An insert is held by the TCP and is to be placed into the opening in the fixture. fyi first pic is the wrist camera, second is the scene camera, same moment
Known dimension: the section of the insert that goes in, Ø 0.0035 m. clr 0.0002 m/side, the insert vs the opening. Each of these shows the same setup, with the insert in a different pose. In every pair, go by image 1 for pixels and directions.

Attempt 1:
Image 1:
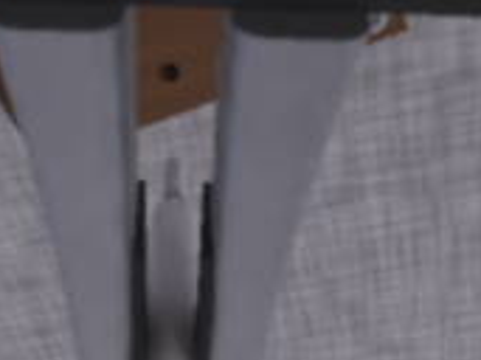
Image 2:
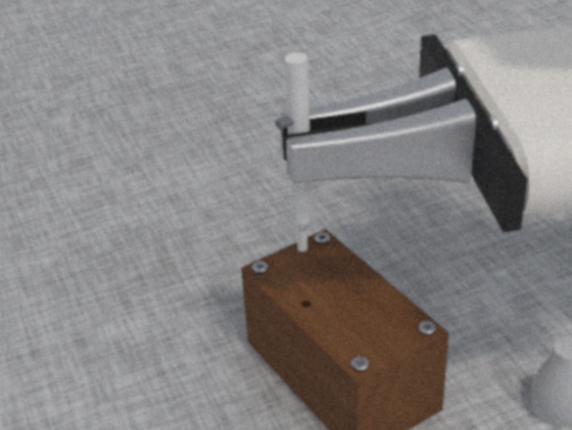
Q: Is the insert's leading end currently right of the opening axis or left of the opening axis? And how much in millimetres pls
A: right, 1 mm
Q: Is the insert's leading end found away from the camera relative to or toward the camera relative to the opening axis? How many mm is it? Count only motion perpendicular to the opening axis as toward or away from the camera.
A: away, 1 mm
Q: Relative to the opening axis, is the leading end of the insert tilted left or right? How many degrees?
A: 0°
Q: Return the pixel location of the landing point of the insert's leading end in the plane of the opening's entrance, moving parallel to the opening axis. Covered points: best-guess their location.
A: (177, 76)
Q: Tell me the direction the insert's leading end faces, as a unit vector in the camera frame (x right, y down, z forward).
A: [0.00, -0.75, 0.66]
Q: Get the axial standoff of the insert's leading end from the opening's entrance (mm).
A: 27 mm

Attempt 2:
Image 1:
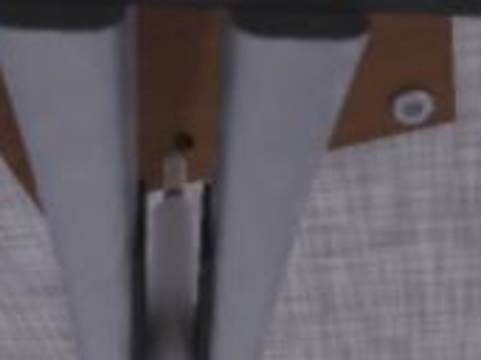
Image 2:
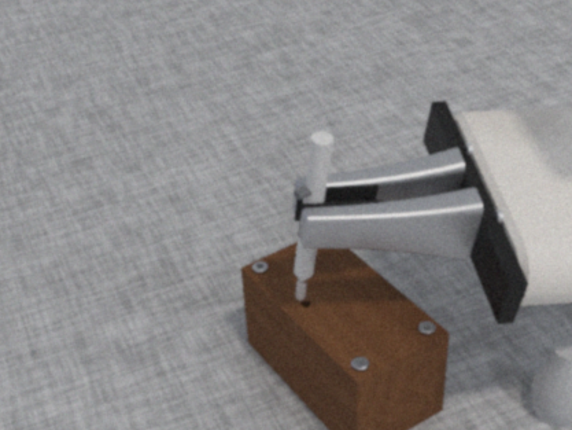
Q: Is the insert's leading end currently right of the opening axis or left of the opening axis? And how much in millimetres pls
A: 0 mm
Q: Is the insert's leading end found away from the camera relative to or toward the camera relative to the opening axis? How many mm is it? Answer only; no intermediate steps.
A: away, 2 mm
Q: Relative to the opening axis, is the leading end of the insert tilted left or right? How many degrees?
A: left, 6°
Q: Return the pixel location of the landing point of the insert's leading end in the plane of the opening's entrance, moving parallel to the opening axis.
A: (178, 150)
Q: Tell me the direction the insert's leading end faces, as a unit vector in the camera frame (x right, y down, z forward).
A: [0.00, -0.76, 0.65]
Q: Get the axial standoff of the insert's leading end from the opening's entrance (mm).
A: 3 mm

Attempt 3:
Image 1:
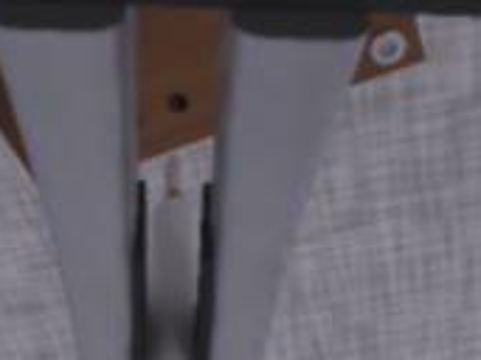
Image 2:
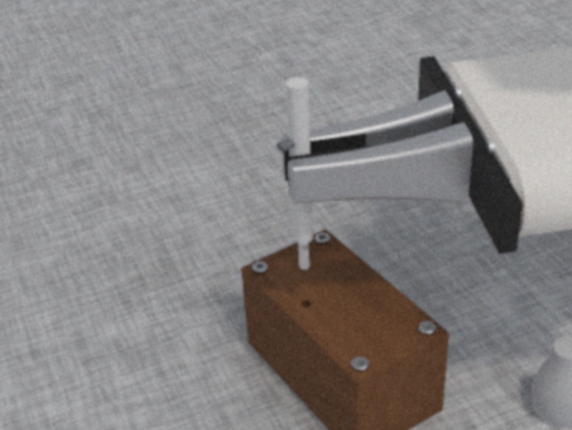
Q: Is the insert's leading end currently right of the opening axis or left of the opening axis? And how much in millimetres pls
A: 0 mm
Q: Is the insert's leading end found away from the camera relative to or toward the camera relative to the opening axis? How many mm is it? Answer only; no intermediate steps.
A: 0 mm
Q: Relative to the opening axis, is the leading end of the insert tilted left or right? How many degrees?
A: 0°
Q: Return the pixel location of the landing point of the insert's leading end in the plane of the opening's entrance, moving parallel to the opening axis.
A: (177, 103)
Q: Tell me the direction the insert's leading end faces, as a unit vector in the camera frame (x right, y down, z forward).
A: [0.00, -0.76, 0.65]
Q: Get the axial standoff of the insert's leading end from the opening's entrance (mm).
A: 18 mm

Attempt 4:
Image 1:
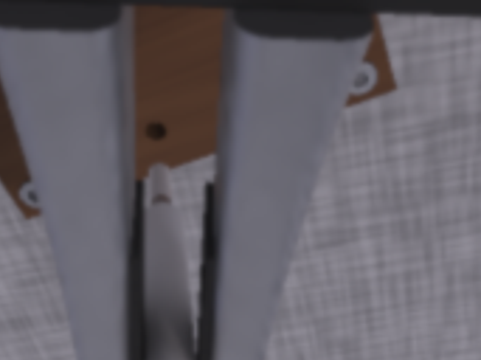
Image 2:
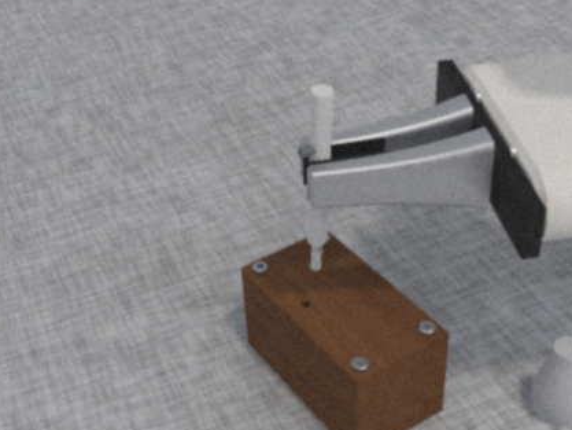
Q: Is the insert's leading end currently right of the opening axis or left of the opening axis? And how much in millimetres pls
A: right, 1 mm
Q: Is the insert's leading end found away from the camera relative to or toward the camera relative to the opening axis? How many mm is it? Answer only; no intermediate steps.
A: toward, 4 mm
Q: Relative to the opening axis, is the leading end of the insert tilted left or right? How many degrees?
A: left, 4°
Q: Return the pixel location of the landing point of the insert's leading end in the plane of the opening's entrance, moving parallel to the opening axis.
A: (161, 112)
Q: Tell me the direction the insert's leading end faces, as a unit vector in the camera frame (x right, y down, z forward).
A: [-0.06, -0.73, 0.68]
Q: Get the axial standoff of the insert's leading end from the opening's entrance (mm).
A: 18 mm
